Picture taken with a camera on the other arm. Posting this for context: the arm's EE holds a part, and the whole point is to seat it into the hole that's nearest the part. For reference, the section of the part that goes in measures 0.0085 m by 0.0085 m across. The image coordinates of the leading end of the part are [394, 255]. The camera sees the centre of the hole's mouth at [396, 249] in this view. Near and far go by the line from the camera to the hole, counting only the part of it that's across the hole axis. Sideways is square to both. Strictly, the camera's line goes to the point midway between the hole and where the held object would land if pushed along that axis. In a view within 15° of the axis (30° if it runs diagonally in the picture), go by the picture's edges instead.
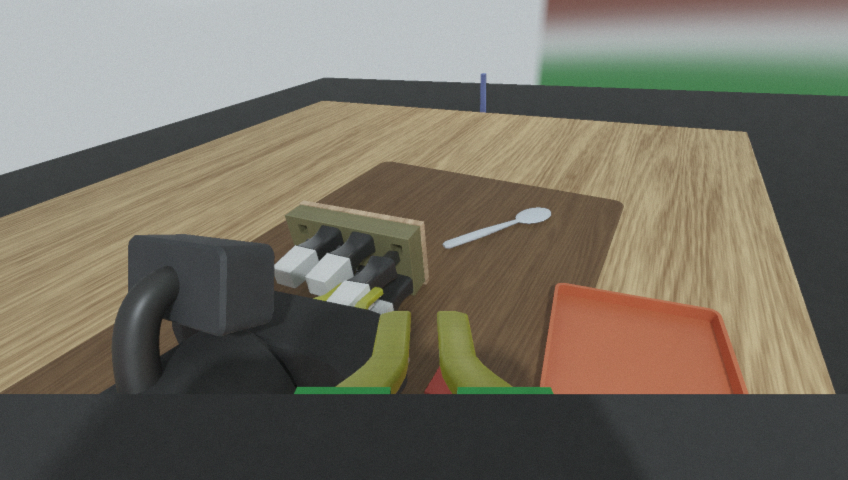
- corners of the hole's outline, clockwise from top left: [390, 243], [401, 245], [402, 255], [392, 253]
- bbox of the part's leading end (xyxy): [389, 250, 400, 260]
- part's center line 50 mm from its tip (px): [357, 294]
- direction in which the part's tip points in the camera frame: [0.44, -0.49, 0.75]
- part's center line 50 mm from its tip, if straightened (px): [359, 296]
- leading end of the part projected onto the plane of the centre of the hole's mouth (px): [396, 253]
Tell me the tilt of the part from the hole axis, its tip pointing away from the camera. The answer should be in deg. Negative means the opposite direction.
1.1
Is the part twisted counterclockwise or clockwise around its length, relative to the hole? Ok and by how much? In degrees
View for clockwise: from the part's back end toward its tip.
Can't tell exactly from this view: probably between 19.0 deg clockwise and 12.0 deg counterclockwise. I'd look again from closer, or from another side.
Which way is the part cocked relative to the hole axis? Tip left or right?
right
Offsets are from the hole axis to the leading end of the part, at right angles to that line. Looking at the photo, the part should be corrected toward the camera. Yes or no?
Yes
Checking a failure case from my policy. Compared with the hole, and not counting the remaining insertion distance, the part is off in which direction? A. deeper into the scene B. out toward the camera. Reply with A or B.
A
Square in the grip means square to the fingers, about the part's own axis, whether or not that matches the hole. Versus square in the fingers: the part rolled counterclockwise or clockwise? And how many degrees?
Can't tell exactly from this view: somewhere between 10.0 deg clockwise and 21.0 deg counterclockwise. A closer look or another angle would help.
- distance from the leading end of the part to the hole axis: 4 mm
